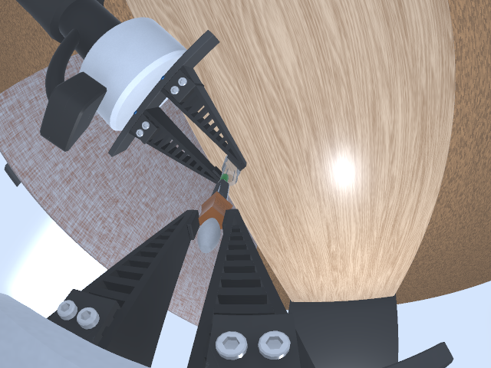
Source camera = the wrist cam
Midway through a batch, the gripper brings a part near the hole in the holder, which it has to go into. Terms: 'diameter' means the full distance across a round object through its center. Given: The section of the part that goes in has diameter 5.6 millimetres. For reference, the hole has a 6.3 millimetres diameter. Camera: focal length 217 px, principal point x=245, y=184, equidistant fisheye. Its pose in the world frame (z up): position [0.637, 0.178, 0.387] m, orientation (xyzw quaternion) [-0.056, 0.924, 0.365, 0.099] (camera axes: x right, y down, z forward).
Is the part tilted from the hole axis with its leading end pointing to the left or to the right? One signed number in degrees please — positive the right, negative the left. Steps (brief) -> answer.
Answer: Leading end at x=224, y=176
50 mm back along its center line: x=214, y=216
If it were straight, that would be at x=214, y=216
The difference has a component of 0.0 px to the left
At about 1.92 px/mm, that's 0.0 / 1.92 = 0.0 mm
Its tail end leans asin(0.0 / 50) = 0° that way
Answer: 0

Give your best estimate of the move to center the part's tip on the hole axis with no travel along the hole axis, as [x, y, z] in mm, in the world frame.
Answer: [-3.1, 1.1, -0.2]

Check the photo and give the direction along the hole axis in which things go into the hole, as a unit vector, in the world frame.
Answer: [0.17, 0.29, -0.94]

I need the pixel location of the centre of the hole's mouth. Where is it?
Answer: x=229, y=178

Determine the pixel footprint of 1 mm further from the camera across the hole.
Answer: 1.2

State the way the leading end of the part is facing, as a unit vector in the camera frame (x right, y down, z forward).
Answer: [0.03, -0.44, 0.90]

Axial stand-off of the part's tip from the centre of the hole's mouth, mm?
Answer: 0.1 mm

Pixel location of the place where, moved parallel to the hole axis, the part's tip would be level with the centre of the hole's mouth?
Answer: x=224, y=176
